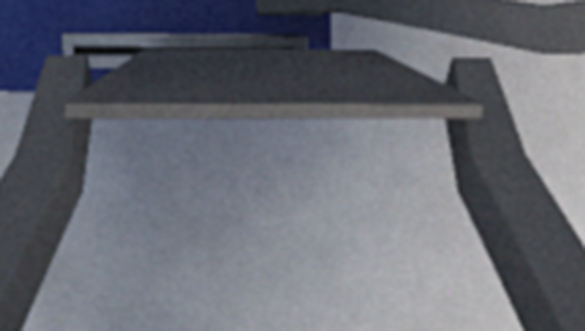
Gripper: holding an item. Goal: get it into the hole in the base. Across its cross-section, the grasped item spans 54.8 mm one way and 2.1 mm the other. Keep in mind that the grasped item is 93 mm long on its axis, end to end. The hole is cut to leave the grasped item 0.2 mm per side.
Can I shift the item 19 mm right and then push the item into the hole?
No. That move goes the wrong way. Swing the item's rear end 6° left, pivoting on its tip. Shift the item 19 mm left. Then guide it straight in.
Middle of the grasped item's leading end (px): [260, 53]
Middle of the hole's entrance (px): [181, 51]
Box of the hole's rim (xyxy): [72, 46, 295, 57]
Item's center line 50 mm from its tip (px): [266, 75]
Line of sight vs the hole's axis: 11°
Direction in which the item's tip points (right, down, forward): [-0.02, -0.14, 0.99]

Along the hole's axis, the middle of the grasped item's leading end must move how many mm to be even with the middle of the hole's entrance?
Unclear when looking along the axis: roughly 0 to 21 mm. A side view would help.
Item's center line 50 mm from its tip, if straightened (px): [239, 75]
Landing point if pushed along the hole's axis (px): [261, 51]
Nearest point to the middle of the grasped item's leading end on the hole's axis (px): [179, 52]
